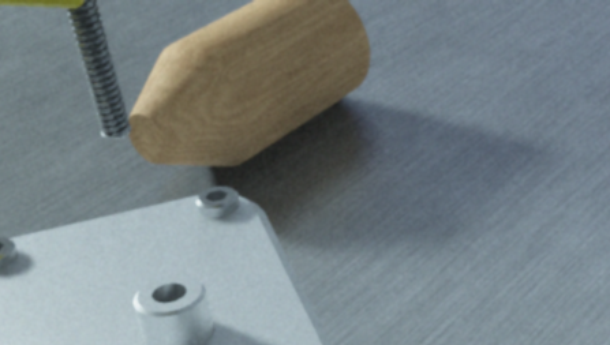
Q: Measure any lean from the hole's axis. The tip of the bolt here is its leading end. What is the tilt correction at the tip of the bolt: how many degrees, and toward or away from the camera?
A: 3.7° toward the camera
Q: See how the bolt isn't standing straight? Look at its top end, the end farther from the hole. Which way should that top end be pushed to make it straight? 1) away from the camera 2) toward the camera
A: 1
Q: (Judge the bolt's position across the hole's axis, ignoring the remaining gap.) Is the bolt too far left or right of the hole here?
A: left
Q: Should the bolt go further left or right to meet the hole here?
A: right
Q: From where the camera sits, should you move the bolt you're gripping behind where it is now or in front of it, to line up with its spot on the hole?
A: Behind
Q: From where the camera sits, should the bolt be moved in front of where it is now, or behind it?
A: behind
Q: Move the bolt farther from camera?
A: Yes
